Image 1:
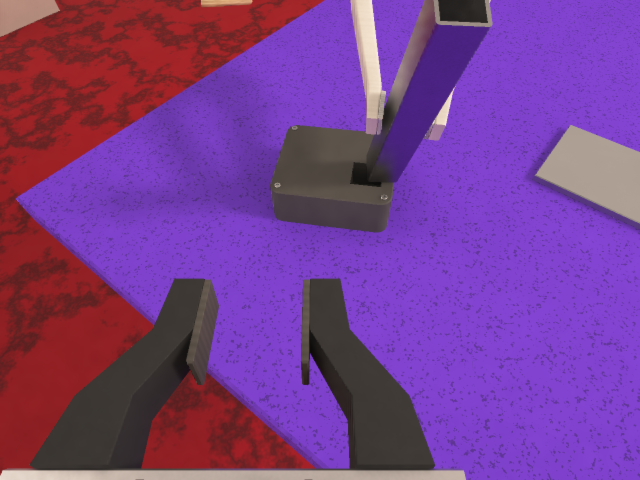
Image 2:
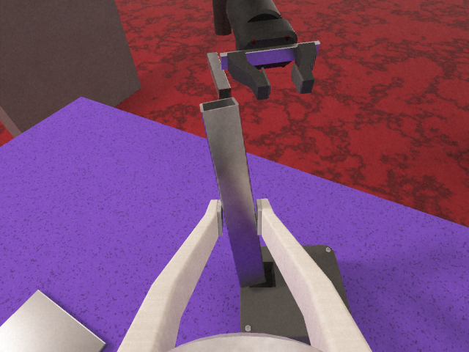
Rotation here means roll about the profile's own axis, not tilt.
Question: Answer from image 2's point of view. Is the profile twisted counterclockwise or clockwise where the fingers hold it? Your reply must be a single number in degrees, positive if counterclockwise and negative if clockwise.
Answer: 9
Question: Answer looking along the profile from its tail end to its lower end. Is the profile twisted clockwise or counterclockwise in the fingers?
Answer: counterclockwise
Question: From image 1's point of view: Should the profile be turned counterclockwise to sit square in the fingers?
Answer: no
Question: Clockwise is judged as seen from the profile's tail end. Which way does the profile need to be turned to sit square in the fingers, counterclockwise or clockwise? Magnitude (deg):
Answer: 9 deg clockwise
